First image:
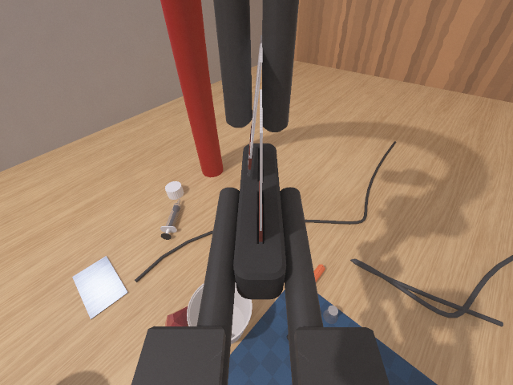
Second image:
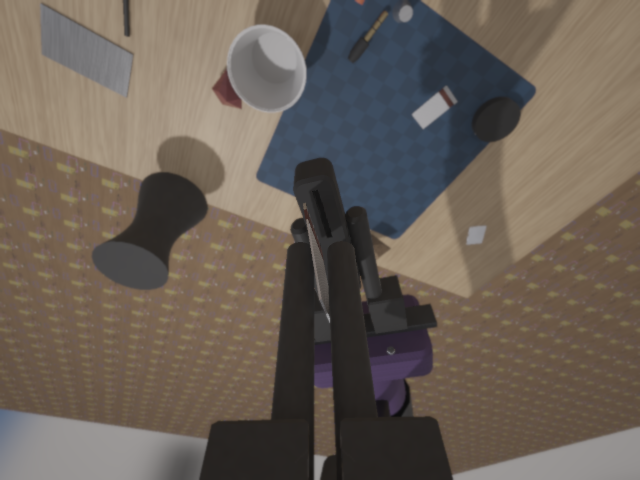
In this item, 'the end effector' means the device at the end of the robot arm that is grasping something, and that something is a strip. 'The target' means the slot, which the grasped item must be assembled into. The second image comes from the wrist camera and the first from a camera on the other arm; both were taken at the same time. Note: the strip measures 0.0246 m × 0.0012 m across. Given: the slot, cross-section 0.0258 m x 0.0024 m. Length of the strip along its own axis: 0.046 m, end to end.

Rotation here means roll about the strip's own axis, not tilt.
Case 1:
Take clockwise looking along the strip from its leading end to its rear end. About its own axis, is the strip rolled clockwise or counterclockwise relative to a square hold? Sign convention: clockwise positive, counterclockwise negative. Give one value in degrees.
13
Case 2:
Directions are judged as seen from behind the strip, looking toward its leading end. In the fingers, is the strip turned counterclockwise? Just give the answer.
Yes
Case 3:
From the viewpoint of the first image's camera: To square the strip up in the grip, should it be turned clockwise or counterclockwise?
Clockwise
